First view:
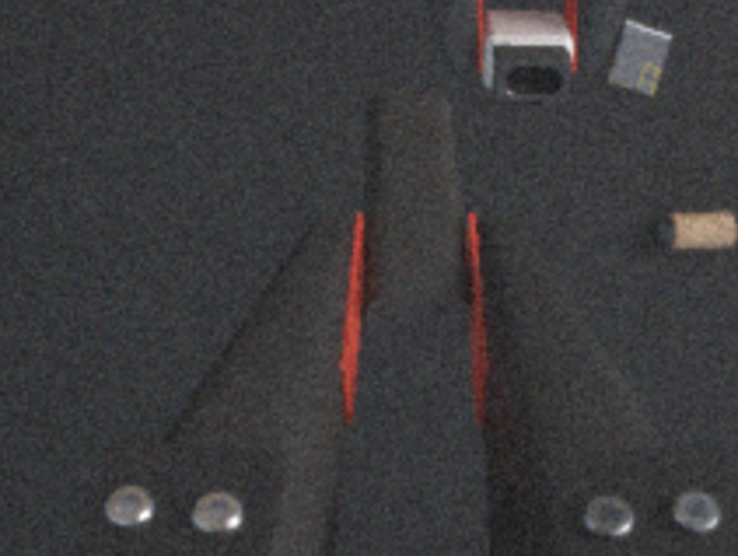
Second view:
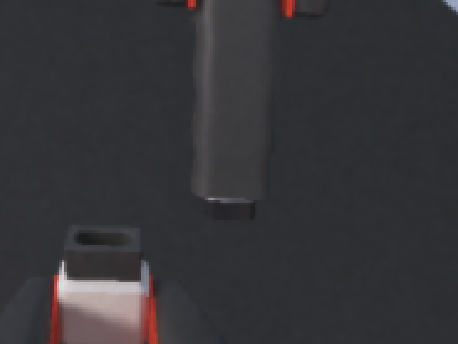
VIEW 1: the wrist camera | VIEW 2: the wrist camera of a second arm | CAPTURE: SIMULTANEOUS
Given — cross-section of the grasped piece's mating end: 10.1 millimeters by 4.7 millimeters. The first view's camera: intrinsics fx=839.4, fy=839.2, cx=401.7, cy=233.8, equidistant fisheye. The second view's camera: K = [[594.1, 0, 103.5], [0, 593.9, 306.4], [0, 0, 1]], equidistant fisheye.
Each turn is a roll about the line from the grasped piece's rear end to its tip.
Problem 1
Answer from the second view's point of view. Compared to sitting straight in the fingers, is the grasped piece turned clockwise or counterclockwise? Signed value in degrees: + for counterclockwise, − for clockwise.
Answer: -4

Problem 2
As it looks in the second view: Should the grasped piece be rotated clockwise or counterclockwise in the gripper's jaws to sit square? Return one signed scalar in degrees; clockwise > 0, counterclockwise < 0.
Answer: -4
